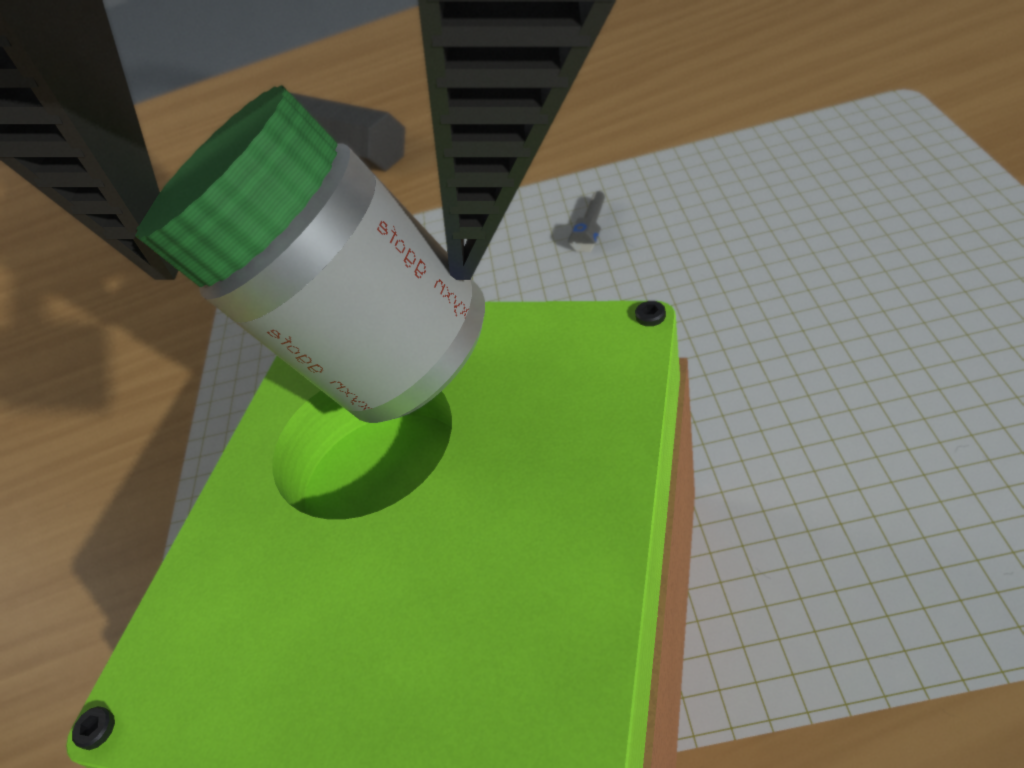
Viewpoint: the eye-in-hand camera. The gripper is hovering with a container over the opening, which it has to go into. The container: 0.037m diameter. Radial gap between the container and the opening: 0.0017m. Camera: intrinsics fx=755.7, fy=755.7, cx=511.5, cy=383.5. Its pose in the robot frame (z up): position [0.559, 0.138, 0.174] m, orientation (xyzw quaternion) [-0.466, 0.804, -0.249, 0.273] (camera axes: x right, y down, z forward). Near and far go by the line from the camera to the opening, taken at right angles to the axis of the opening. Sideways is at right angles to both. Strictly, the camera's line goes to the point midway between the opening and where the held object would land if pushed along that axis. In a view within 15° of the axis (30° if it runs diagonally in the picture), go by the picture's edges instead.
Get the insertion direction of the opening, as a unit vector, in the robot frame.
[0.00, 0.00, -1.00]
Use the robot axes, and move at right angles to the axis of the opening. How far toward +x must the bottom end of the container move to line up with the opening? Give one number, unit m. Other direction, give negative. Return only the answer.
-0.002
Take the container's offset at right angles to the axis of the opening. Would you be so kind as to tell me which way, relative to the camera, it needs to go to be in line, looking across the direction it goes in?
Toward the camera
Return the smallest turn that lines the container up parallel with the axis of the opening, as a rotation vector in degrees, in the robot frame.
[20, -12, 0]
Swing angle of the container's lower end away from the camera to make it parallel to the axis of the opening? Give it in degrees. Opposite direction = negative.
13
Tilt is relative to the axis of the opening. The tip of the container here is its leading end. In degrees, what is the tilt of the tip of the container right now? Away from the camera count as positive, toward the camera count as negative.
-13°
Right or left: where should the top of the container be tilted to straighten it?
right
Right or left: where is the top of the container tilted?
left
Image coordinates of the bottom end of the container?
[420, 353]
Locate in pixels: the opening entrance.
[361, 438]
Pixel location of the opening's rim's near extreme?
[390, 505]
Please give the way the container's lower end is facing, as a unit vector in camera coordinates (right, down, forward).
[0.58, 0.58, 0.57]
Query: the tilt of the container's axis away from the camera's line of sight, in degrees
62
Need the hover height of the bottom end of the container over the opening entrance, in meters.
0.013
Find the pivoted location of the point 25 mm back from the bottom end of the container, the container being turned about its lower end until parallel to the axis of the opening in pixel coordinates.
[380, 261]
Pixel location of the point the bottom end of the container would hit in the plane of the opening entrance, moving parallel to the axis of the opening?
[437, 394]
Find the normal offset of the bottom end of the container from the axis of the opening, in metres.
0.019
